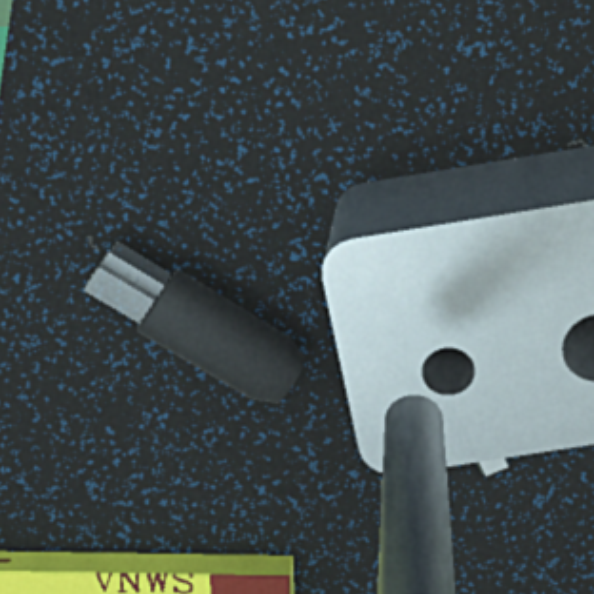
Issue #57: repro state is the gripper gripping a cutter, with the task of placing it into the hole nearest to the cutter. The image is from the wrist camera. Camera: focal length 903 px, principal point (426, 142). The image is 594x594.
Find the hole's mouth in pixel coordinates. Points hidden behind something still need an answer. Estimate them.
(448, 371)
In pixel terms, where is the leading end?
(413, 417)
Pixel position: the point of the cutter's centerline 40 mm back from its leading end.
(416, 587)
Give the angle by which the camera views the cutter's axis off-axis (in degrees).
32.7°
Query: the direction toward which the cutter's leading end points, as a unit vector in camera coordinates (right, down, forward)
[-0.02, -0.27, 0.96]
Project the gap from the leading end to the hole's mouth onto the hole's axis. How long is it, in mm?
29.1 mm
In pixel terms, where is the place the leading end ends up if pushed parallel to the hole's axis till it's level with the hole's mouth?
(413, 337)
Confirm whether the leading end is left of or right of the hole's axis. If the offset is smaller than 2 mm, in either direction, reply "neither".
Left
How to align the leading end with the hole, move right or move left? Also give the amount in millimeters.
Right, 7.0 mm
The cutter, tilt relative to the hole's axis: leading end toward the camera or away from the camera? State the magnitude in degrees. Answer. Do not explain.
0.0°
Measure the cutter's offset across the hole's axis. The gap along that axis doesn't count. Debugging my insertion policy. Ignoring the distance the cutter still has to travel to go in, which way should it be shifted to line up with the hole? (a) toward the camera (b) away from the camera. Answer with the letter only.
b
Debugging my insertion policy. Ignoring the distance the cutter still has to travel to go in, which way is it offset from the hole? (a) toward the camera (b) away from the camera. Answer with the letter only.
a
